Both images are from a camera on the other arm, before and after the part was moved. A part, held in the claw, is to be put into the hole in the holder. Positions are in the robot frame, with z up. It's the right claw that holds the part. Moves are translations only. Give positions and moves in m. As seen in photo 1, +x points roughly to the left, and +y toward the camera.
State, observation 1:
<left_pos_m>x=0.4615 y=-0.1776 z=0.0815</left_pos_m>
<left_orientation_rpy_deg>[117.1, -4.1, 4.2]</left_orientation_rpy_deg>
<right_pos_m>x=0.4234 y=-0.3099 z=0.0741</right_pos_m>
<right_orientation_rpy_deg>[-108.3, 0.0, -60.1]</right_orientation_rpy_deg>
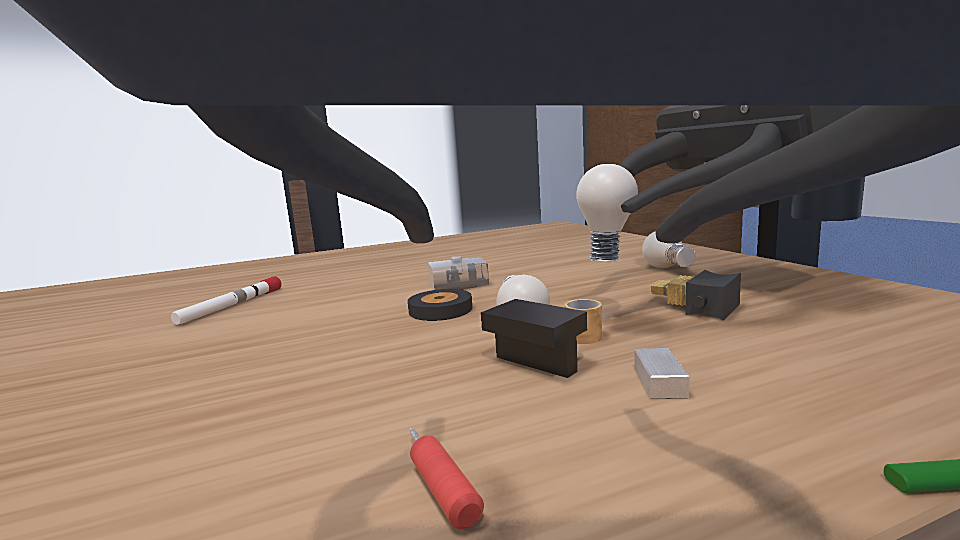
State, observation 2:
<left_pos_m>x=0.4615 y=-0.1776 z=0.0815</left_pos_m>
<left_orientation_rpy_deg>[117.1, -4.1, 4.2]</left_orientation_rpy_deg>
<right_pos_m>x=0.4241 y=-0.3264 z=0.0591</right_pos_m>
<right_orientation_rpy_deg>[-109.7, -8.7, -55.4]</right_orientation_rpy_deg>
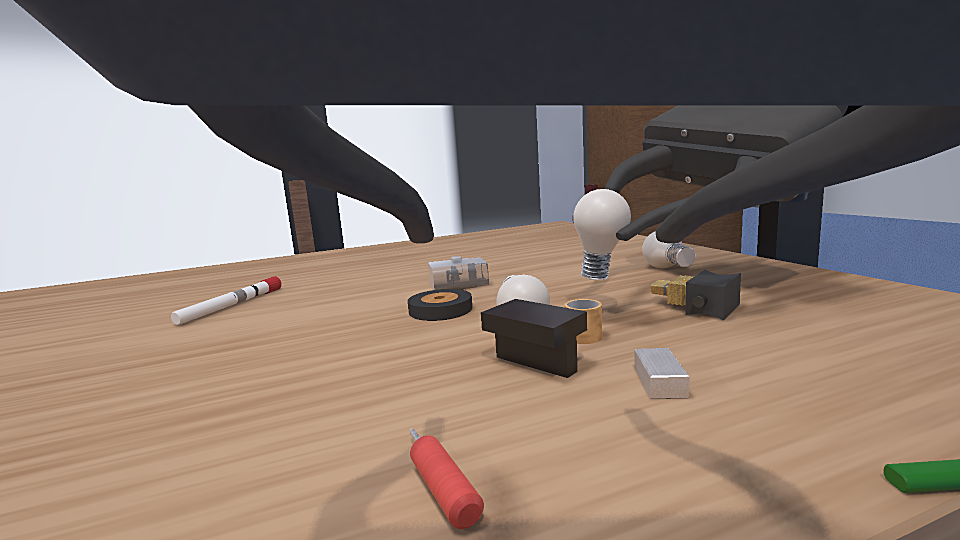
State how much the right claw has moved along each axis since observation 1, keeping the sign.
x=0.0007 y=-0.0165 z=-0.0150

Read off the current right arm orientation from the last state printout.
[-109.7, -8.7, -55.4]

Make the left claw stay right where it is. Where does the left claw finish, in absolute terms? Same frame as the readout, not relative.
x=0.4615 y=-0.1776 z=0.0815
